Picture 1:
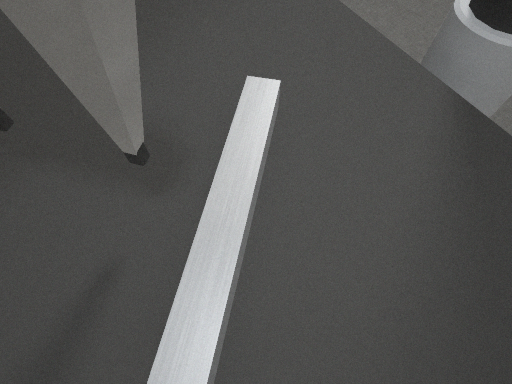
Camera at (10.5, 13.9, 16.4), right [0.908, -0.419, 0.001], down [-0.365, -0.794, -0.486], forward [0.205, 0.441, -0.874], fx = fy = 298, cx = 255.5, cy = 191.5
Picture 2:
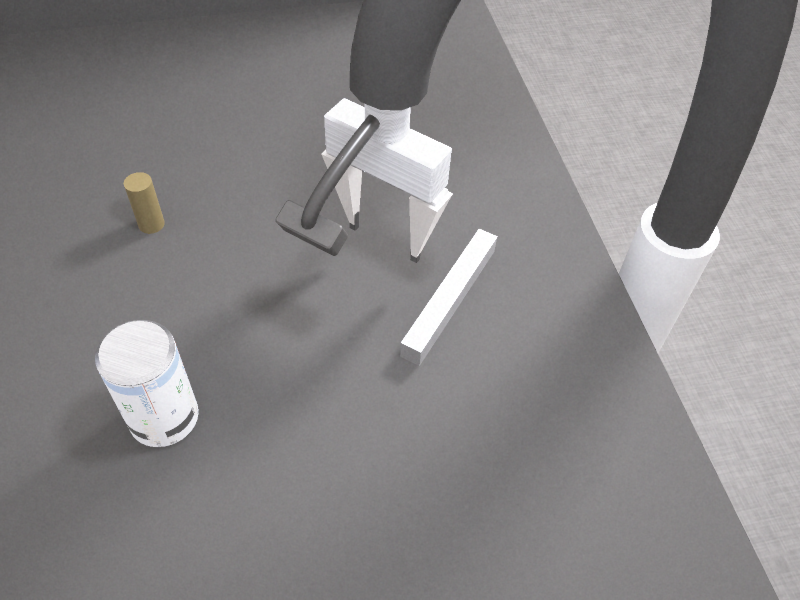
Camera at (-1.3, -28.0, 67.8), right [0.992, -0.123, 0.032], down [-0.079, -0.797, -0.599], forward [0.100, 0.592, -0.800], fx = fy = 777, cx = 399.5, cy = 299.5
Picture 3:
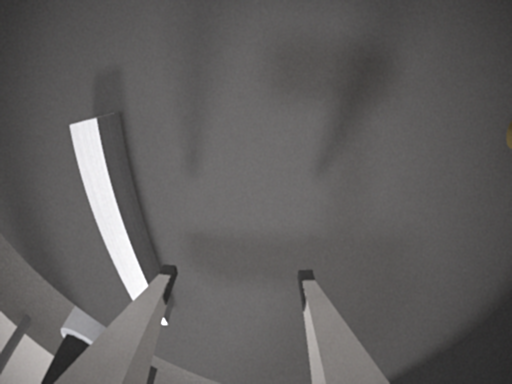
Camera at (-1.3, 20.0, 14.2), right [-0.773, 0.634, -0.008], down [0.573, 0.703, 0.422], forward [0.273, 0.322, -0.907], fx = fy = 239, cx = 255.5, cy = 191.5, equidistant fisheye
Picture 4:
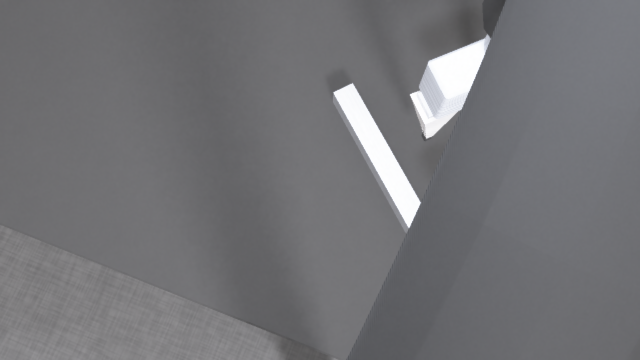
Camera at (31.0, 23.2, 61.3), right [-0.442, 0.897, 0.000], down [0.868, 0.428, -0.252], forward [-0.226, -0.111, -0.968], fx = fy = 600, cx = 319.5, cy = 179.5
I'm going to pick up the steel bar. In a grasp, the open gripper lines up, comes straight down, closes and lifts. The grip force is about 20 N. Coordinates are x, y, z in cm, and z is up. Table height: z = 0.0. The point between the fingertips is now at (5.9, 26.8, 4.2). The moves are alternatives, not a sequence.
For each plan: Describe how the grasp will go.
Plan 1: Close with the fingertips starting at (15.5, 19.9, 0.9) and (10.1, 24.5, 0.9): It's held firmly, and lifts cleanly.
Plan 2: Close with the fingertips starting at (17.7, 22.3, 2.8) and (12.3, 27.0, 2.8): The fingers miss it, and close on air.
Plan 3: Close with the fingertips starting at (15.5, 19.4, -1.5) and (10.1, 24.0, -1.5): A finger hits the table on the way in.
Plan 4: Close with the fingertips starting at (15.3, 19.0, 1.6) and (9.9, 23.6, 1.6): It's held firmly, and lifts cleanly.
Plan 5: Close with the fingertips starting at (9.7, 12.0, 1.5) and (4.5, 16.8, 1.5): It swings in the fingers, since they grip too far from its center of mass.
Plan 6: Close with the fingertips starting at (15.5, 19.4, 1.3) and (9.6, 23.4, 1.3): It's held firmly, and lifts cleanly.
